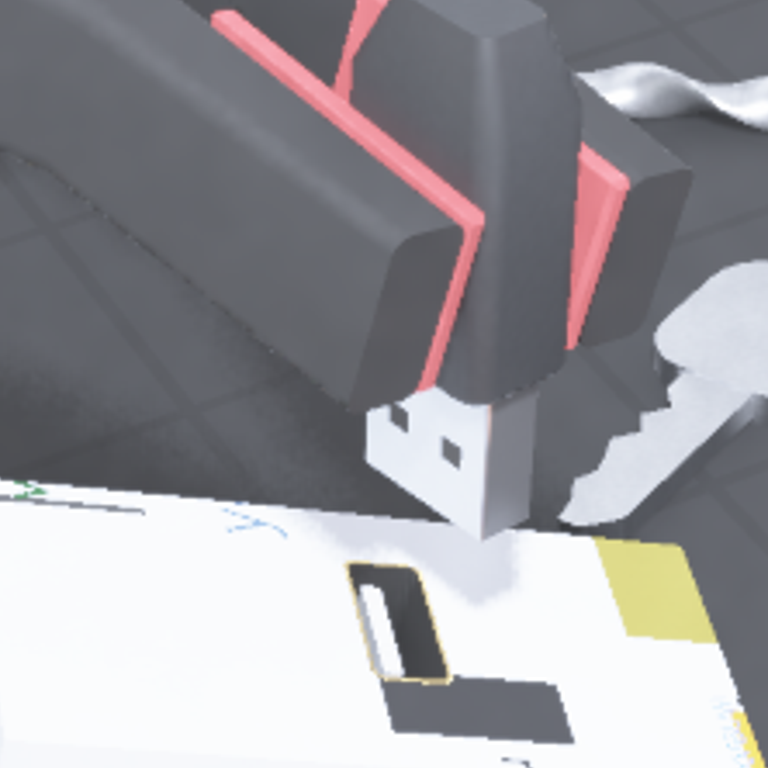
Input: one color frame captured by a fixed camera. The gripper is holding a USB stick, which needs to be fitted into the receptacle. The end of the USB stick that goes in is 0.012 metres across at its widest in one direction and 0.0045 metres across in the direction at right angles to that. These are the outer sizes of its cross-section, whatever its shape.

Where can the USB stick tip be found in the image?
[446, 490]
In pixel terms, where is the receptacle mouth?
[397, 621]
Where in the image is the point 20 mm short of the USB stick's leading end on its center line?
[459, 242]
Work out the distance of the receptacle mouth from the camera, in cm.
26.6 cm
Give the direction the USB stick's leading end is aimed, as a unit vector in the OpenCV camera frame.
[-0.09, 0.80, 0.60]
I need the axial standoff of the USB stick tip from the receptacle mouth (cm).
1.28
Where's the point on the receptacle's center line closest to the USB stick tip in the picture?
[442, 474]
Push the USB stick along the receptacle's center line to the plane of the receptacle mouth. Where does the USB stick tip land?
[400, 637]
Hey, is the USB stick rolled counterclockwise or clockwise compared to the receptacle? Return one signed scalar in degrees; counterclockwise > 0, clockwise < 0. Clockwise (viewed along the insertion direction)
31
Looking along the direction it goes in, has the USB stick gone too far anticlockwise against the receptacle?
Yes
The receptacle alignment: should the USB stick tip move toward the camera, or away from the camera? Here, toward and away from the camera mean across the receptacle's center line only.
Away
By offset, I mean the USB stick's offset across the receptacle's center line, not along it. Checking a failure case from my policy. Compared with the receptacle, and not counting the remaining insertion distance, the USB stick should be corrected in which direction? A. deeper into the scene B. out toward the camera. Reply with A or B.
A
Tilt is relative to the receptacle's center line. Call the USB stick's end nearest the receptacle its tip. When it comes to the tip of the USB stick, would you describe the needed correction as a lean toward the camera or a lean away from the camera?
Toward
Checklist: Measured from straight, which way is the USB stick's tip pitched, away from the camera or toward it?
The tip is pitched 4° away from the camera.
